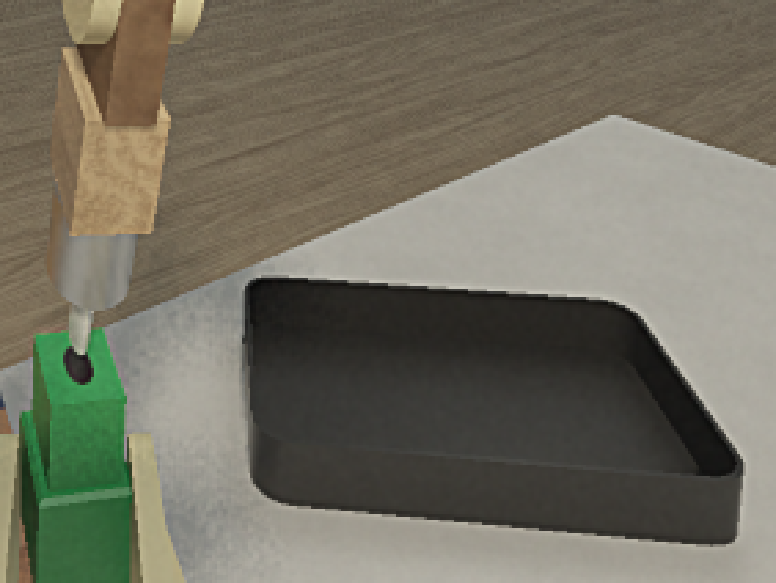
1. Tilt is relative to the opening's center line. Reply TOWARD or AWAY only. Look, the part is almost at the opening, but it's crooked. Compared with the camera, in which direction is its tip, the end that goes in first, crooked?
AWAY

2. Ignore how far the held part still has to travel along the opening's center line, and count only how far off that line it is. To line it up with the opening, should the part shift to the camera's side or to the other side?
the camera's side

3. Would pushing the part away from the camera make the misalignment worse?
Yes

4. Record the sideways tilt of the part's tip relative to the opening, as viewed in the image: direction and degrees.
Left, 5°
